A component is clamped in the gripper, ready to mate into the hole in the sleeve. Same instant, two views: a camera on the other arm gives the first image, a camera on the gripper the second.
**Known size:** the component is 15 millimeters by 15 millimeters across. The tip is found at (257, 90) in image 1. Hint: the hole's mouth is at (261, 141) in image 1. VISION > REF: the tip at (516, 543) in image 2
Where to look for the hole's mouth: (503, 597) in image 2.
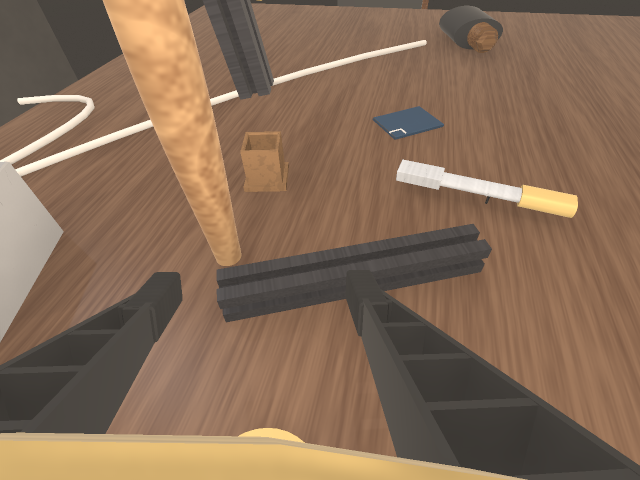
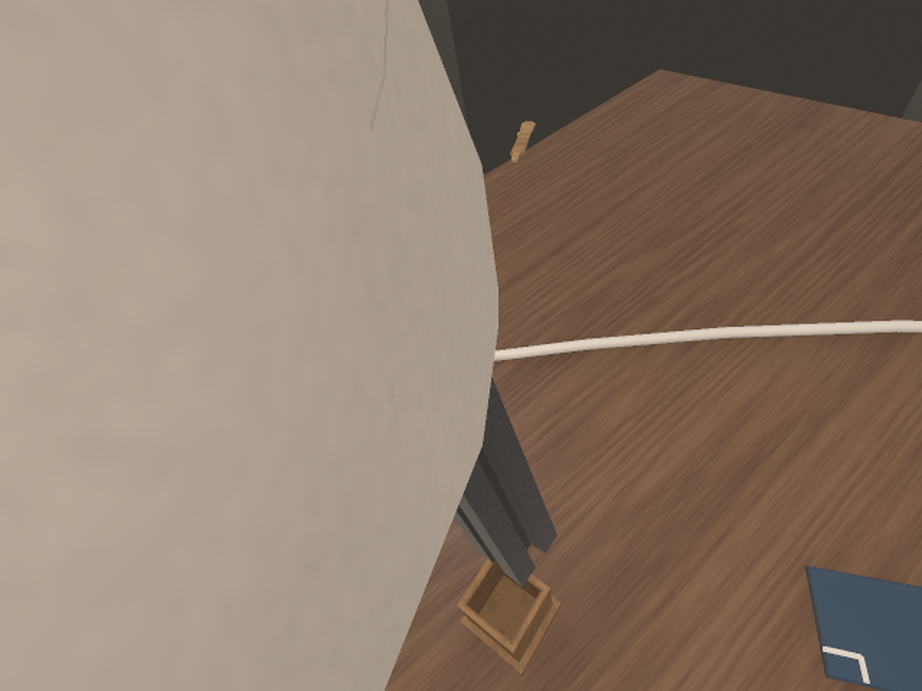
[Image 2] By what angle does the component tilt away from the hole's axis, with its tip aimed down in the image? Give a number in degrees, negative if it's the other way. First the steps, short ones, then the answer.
Tip at (516, 543)
30 mm back along its center line: (483, 485)
If it were straight, that would be at (503, 497)
The difference has a component of 14.6 px up in the image
At about 4.61 px/mm, that's 14.6 / 4.61 = 3.2 mm
Its top leans asin(3.2 / 30) = 6° that way, so its tip points down in the image
So: +6

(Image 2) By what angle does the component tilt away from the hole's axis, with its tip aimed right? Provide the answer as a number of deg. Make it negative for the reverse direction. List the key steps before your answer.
Tip at (516, 543)
30 mm back along its center line: (483, 485)
If it were straight, that would be at (503, 497)
The difference has a component of 19.8 px left
At about 4.75 px/mm, that's 19.8 / 4.75 = 4.2 mm
Its top leans asin(4.2 / 30) = 8° that way, so its tip points right
So: +8

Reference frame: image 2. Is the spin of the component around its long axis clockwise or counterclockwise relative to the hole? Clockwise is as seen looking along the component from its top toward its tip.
Clockwise

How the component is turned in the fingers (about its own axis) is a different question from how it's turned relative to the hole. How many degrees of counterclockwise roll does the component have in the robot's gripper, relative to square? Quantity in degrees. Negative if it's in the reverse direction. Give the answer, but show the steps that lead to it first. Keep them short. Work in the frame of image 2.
Across its tip, its midline runs from (498, 568) to (533, 519)
Square in the fingers, that would run from (506, 572) to (526, 515)
So it's rolled about 17° clockwise
So: -17

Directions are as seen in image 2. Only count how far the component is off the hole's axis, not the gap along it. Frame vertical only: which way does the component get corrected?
Toward the bottom

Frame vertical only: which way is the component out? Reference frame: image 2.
Toward the top
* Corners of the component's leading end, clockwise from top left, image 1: (246, 86), (274, 80), (269, 94), (240, 99)
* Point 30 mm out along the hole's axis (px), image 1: (251, 83)
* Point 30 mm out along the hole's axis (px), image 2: (489, 567)
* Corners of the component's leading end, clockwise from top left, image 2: (511, 504), (557, 535), (522, 587), (476, 550)
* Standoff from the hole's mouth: 22.6 mm
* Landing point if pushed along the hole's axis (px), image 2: (523, 567)
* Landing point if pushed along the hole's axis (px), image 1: (264, 131)

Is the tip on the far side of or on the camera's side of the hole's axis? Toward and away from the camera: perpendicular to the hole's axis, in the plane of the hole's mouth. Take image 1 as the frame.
Far side

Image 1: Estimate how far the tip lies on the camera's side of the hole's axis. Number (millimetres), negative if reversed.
-9.5
